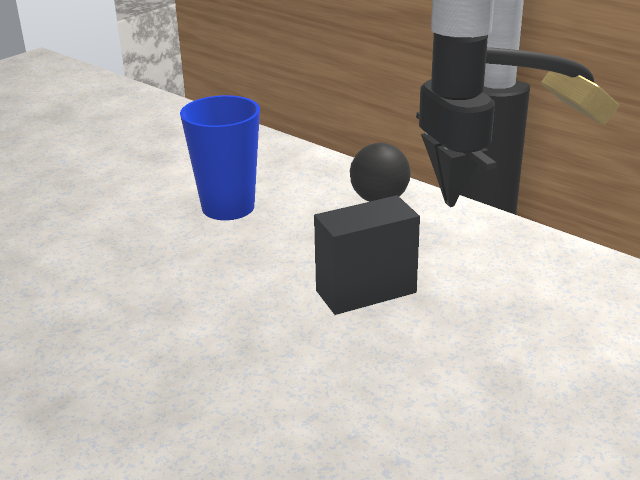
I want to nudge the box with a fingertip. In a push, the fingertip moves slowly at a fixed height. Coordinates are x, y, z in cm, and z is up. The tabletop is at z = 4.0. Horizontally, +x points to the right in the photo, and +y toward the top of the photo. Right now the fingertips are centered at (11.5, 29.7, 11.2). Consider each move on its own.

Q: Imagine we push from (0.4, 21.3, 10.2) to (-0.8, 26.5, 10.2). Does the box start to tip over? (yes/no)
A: no

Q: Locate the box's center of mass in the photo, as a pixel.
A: (366, 254)

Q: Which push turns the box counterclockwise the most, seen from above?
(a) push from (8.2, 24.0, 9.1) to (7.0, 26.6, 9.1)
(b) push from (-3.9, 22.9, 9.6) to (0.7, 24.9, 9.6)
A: (a)
